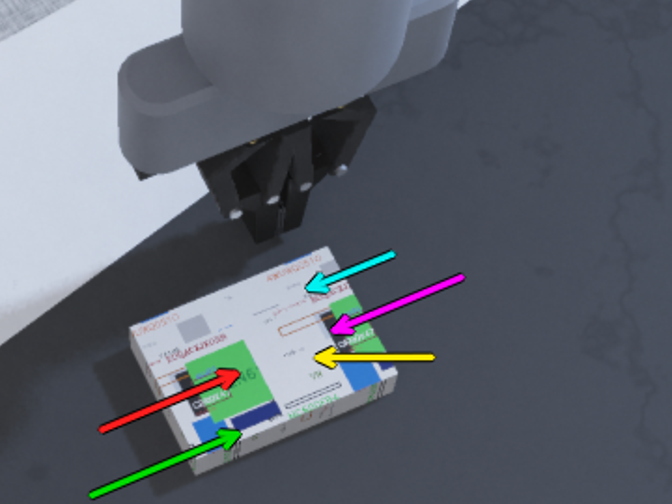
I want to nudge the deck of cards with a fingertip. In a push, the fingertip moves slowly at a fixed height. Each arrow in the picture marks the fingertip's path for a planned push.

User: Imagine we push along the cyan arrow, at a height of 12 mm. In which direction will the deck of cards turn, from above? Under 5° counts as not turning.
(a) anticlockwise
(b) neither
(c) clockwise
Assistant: a
